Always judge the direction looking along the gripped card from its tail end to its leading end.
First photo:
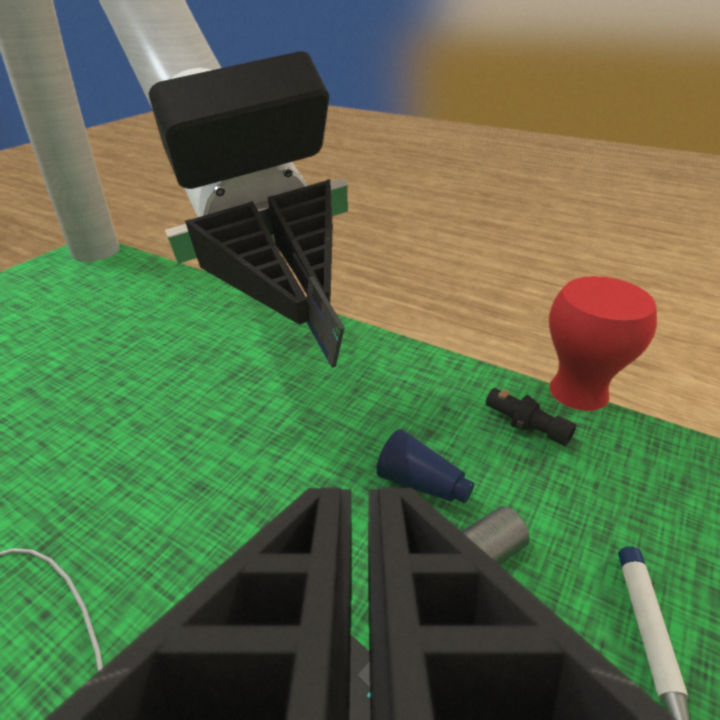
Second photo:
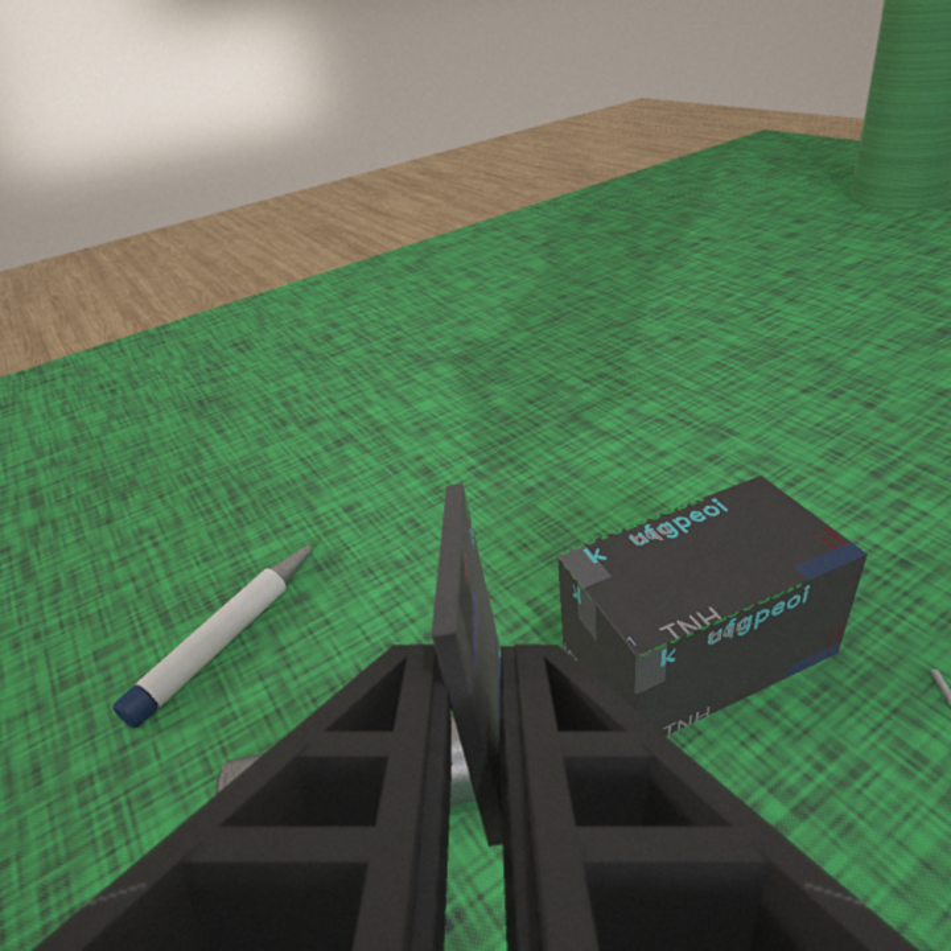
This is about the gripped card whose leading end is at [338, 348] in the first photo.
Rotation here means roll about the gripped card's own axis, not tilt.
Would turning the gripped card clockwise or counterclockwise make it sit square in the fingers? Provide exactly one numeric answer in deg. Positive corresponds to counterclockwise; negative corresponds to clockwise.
-12
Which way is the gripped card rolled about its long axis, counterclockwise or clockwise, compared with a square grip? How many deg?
12° counterclockwise
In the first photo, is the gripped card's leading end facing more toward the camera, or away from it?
toward
